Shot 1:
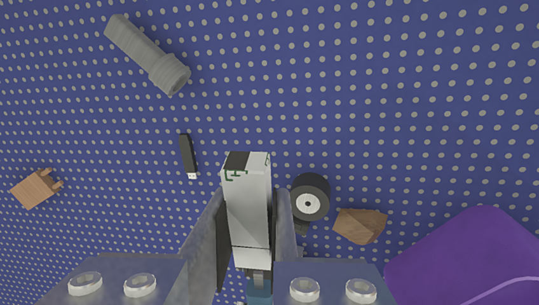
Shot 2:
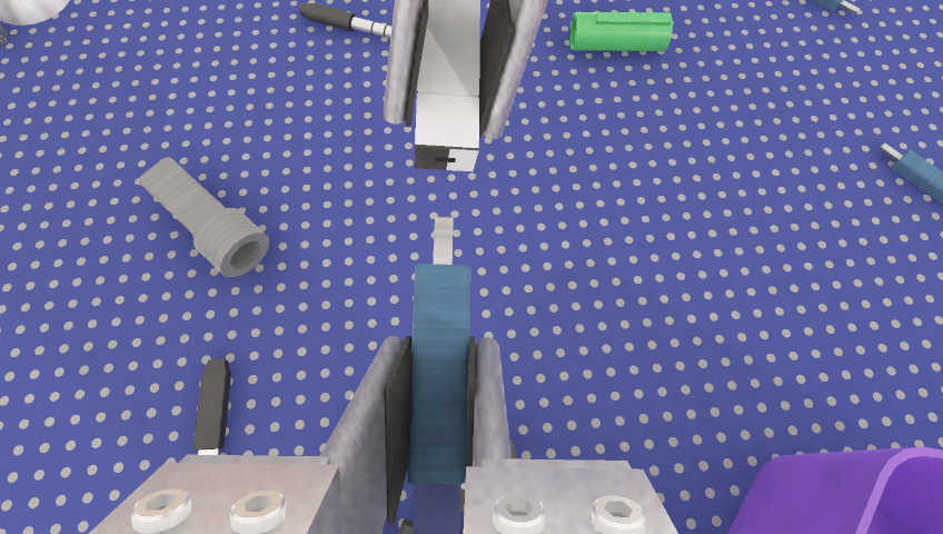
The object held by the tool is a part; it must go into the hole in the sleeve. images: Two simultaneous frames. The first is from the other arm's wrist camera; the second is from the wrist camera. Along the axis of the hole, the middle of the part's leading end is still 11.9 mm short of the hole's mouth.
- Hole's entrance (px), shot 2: (445, 159)
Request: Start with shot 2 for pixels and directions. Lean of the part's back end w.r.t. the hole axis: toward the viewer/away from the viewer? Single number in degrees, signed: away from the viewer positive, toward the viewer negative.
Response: 0
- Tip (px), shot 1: (258, 272)
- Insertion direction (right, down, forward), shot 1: [-0.04, -0.83, -0.56]
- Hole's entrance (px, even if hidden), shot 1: (255, 257)
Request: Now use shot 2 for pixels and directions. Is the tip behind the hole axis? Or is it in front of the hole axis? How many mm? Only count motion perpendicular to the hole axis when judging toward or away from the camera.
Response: Behind, 1.9 mm
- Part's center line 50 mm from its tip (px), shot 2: (437, 479)
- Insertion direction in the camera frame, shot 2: [0.01, -0.97, 0.22]
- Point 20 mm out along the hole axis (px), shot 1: (258, 288)
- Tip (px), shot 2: (443, 218)
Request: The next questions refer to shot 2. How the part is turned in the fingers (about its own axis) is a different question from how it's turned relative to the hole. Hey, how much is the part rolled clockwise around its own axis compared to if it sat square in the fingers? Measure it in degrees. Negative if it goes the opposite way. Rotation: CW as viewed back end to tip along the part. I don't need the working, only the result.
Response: 8
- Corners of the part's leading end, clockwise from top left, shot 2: (434, 216), (453, 217), (452, 219), (434, 218)
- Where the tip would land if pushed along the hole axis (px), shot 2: (445, 163)
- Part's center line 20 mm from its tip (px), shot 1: (260, 300)
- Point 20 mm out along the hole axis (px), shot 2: (443, 254)
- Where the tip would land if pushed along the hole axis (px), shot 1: (256, 252)
